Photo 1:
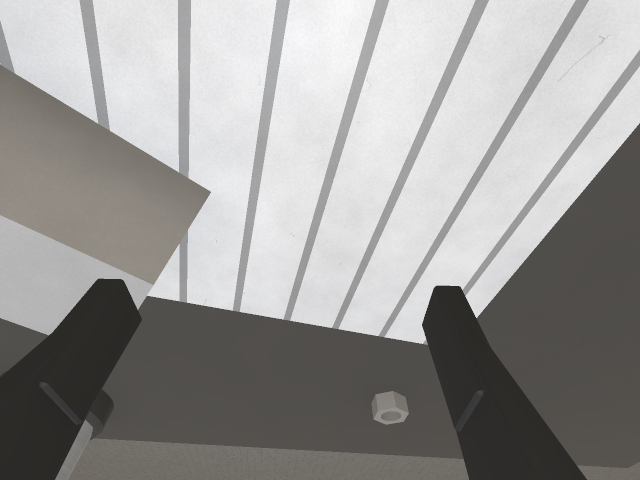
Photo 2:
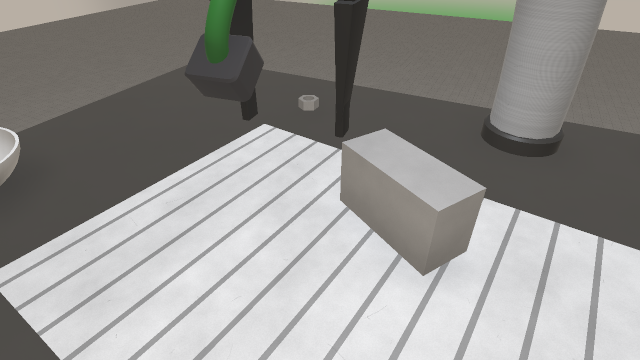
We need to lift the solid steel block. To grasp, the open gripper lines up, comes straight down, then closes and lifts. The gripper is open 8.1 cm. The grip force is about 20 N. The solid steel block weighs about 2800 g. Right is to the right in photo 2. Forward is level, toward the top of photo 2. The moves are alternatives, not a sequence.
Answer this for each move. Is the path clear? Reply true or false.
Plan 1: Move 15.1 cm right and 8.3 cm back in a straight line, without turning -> true
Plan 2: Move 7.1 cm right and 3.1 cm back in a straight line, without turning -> true
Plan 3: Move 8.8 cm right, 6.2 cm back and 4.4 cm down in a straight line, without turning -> false
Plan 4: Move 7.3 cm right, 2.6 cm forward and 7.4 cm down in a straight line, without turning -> false
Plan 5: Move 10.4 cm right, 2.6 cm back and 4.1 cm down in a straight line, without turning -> false
